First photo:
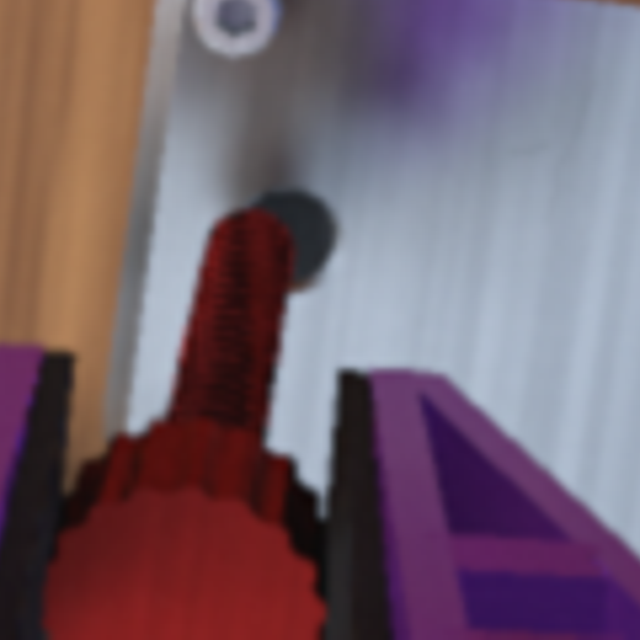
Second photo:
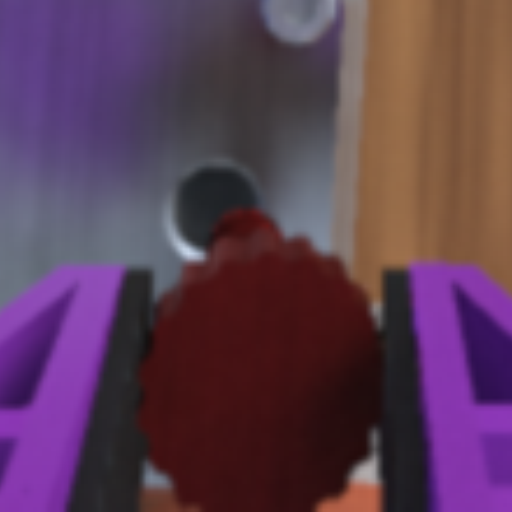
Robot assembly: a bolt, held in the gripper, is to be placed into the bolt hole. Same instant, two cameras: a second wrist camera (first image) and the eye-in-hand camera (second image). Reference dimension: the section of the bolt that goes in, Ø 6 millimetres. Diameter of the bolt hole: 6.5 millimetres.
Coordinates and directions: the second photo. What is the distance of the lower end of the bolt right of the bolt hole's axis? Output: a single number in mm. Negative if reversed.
2.2
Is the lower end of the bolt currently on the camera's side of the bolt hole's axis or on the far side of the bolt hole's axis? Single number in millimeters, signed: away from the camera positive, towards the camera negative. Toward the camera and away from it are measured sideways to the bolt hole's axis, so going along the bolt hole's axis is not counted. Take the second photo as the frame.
1.5
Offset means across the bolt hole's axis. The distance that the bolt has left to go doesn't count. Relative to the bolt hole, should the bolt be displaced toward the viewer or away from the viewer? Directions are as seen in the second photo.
Toward the viewer
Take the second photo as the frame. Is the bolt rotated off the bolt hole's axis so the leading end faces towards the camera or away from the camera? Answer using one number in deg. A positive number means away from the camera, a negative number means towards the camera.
6
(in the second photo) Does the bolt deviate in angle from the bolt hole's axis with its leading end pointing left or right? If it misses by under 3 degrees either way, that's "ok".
ok
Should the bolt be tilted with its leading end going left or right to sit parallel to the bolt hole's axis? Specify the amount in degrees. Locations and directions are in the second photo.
2 degrees right
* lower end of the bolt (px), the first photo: (250, 246)
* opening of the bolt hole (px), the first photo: (287, 240)
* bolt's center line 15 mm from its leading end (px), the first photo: (217, 420)
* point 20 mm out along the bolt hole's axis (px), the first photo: (264, 441)
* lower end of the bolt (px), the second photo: (245, 250)
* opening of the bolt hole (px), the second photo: (215, 211)
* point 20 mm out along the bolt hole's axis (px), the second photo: (211, 328)
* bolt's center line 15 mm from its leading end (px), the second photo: (254, 316)
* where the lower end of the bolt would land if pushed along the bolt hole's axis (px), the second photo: (244, 231)
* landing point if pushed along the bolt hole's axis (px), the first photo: (255, 216)
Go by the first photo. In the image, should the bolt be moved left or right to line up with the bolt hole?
Right
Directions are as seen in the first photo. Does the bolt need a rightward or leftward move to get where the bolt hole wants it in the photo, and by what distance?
Rightward, 2.3 mm
